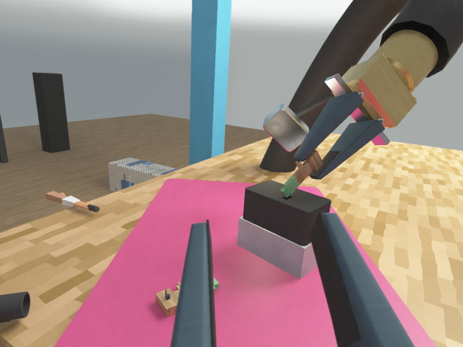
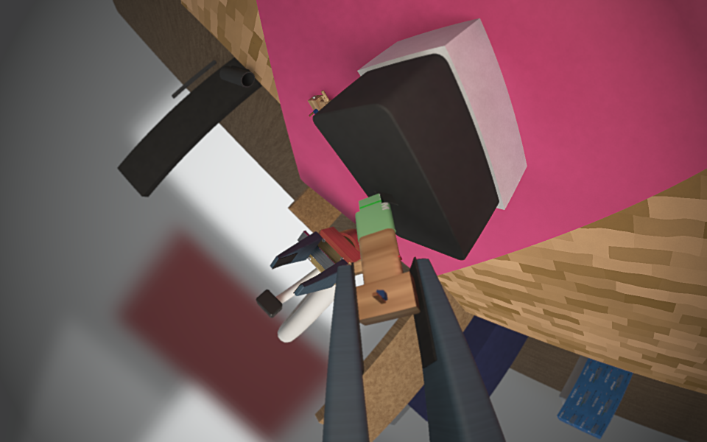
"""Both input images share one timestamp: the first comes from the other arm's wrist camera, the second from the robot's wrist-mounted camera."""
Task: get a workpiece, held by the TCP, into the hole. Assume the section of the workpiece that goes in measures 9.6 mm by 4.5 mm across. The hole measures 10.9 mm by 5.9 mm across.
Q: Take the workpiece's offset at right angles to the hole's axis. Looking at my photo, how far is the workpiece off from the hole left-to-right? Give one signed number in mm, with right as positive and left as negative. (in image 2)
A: -4.1 mm
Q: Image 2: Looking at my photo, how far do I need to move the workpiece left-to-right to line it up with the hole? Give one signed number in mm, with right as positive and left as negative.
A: +4.1 mm
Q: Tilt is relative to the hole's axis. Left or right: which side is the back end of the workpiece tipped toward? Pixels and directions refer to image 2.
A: Right
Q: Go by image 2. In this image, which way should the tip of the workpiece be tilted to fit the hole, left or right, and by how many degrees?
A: Right, 35.9 degrees
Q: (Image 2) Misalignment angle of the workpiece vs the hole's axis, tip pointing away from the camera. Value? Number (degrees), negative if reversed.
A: 33.3
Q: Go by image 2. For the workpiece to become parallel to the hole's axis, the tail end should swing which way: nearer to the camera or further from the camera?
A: further
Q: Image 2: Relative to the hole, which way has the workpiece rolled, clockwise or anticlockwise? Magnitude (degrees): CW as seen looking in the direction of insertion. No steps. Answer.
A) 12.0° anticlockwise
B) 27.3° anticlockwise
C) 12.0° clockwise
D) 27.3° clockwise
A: C
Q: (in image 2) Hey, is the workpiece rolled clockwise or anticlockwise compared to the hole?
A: clockwise
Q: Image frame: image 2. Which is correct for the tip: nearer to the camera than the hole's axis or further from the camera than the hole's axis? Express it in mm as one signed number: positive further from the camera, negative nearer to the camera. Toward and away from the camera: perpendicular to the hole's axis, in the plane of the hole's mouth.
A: 2.8
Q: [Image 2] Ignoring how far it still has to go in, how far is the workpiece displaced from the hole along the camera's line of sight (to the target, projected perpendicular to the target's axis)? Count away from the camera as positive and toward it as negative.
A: +2.8 mm
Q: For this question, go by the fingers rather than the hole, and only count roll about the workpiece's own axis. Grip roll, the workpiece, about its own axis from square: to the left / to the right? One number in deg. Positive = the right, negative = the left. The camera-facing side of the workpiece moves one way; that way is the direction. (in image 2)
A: -24.6
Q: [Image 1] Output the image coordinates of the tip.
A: (283, 194)
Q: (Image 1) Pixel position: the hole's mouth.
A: (287, 197)
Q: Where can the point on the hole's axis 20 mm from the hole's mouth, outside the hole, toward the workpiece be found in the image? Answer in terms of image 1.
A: (289, 177)
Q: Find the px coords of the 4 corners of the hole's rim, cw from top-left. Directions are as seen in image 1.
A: (281, 197), (287, 195), (292, 196), (286, 199)
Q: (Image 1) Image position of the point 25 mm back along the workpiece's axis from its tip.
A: (300, 175)
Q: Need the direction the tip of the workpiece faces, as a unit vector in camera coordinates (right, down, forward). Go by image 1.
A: [-0.68, 0.72, -0.15]
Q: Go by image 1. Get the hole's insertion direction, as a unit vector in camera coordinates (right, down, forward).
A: [-0.06, 0.95, 0.30]
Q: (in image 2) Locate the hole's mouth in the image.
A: (385, 197)
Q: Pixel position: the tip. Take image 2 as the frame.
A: (370, 200)
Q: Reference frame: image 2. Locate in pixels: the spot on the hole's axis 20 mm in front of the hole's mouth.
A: (355, 233)
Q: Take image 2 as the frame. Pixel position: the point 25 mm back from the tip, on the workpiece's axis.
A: (379, 250)
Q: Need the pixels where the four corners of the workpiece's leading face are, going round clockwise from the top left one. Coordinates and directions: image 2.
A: (359, 200), (379, 193), (382, 199), (363, 206)
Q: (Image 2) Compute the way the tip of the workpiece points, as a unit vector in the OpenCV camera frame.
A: [-0.08, -0.79, 0.61]
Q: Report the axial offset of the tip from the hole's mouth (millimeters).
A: 4.1 mm
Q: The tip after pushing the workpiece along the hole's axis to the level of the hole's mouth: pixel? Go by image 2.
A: (376, 193)
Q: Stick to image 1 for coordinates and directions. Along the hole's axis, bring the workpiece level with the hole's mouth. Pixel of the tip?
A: (283, 198)
